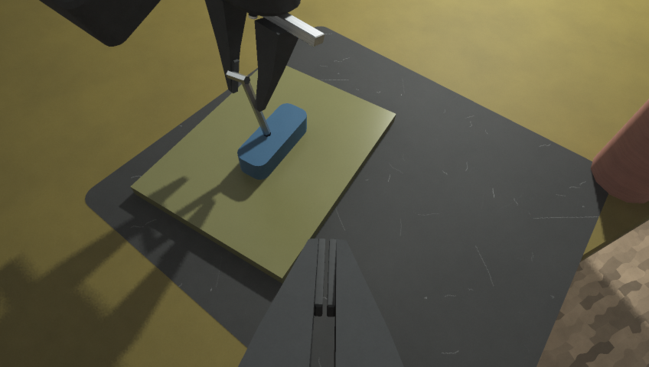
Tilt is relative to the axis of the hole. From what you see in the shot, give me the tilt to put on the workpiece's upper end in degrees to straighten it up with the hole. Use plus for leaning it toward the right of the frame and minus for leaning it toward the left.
13°
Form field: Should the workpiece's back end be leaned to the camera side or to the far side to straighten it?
The back end should be leaned 11° to the camera side.
